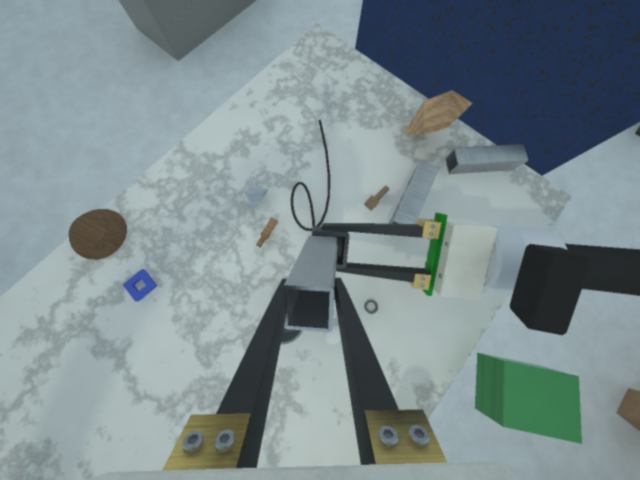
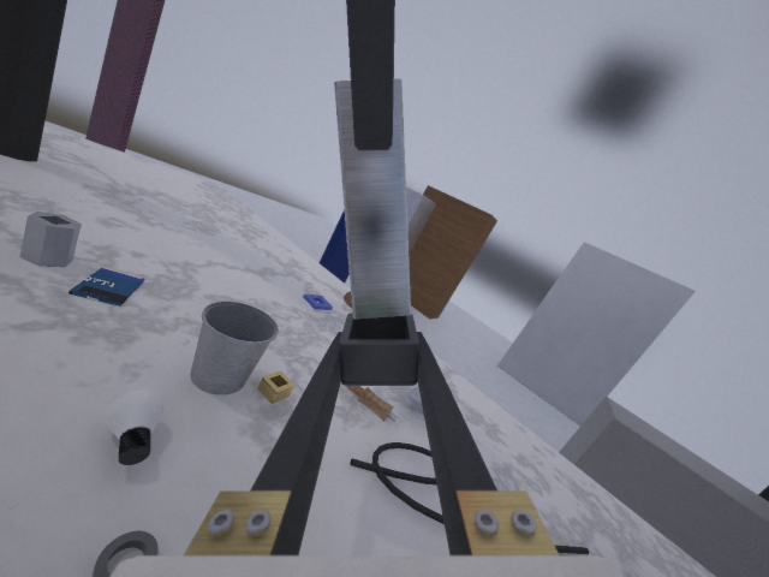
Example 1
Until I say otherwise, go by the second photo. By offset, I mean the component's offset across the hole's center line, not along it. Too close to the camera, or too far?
Too far.
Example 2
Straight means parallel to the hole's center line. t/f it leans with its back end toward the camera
false
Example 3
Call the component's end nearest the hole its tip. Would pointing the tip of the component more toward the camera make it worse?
Yes
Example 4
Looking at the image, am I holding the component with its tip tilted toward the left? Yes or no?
No
